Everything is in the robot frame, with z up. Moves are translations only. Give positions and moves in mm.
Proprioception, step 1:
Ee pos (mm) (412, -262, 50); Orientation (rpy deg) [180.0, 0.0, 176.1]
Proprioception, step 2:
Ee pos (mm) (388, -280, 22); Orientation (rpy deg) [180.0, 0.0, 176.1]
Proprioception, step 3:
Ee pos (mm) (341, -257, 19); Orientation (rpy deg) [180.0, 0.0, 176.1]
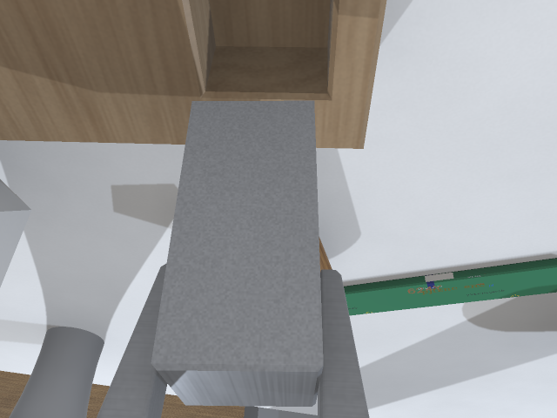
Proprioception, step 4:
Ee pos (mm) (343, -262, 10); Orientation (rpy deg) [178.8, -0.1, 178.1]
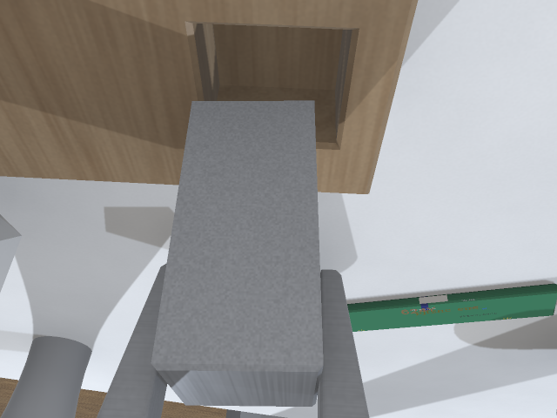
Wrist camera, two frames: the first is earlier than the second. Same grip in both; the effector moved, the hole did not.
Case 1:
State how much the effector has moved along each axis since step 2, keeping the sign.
(-45, 18, -12)

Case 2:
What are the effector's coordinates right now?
(343, -262, 10)

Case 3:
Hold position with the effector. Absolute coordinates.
(343, -262, 10)
